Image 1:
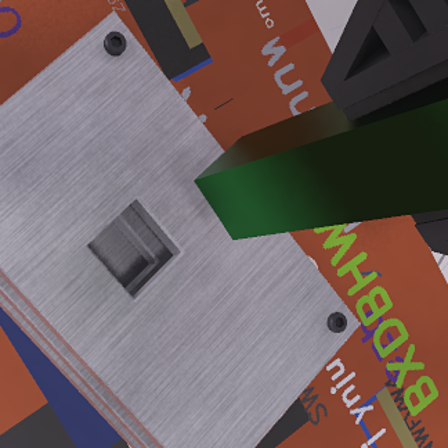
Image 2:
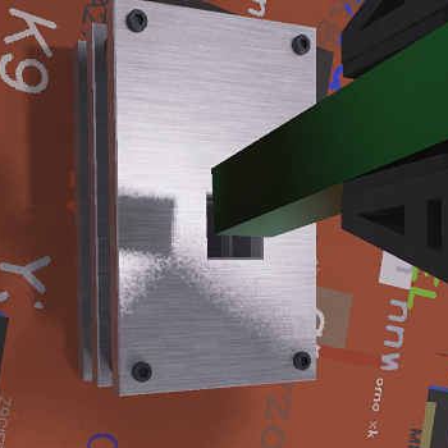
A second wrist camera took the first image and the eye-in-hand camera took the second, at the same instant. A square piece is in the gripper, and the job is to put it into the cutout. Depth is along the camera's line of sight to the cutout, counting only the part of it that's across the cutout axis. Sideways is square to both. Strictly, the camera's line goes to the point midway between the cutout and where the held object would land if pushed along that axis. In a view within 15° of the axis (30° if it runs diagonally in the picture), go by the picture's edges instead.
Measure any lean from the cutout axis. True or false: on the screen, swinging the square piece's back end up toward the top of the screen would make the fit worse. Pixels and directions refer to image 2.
True
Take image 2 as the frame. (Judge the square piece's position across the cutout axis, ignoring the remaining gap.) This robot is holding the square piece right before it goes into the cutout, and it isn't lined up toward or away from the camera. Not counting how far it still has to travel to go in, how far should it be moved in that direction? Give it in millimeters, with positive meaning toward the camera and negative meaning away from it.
-13 mm
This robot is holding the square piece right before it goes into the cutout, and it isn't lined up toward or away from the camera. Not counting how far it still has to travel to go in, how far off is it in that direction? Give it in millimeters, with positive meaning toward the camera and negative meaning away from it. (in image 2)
+13 mm
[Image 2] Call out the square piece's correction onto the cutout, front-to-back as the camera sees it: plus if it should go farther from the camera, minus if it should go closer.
+13 mm
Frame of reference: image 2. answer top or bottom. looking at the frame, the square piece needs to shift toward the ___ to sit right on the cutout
bottom
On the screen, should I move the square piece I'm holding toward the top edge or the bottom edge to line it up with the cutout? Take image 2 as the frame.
bottom
